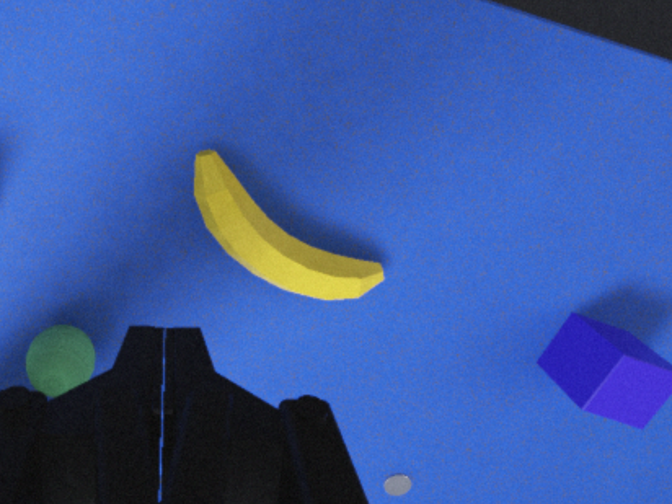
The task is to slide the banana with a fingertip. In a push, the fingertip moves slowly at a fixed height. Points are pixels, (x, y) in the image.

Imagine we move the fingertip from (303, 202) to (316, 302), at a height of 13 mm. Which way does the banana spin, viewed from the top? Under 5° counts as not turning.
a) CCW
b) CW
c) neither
b
